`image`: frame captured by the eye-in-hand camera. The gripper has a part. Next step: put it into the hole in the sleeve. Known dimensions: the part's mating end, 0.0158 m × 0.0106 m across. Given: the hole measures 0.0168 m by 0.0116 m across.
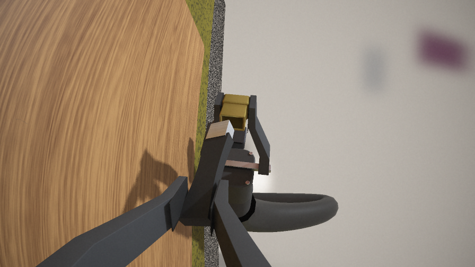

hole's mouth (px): [232, 123]
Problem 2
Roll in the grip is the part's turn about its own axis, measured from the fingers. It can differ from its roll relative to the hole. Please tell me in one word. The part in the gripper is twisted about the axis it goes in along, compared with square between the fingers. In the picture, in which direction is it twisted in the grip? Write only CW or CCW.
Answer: CCW
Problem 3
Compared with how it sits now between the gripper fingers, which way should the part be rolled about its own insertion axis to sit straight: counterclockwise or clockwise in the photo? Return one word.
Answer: clockwise
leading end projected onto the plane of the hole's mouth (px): [224, 121]
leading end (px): [222, 126]
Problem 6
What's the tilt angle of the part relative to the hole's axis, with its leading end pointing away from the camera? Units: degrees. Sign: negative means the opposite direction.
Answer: +2
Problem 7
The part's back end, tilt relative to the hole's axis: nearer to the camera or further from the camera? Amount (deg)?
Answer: nearer, 2 degrees
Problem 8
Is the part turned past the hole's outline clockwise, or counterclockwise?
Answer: counterclockwise
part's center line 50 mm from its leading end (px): [208, 176]
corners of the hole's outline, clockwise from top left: [221, 116], [242, 118], [242, 129], [222, 127]
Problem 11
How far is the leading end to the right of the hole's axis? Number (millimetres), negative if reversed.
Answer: -6.6
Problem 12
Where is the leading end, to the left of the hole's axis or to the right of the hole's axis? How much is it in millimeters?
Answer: left, 6.6 mm
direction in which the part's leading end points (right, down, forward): [0.13, -0.65, 0.75]
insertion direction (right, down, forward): [0.13, -0.68, 0.73]
